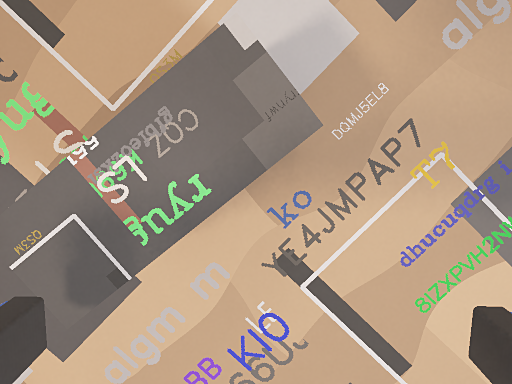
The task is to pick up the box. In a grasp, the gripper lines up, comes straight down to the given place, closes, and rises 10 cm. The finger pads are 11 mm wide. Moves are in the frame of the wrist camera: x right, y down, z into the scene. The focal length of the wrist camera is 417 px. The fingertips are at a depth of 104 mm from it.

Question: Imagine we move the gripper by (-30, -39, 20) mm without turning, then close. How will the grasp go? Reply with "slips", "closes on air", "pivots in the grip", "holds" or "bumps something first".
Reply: holds

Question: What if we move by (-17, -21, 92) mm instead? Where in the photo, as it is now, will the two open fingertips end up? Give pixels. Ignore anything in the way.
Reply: (107, 217) and (332, 222)

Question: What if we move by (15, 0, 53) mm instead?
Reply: (155, 279) and (436, 285)

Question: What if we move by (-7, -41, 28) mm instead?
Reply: (69, 168) and (402, 174)
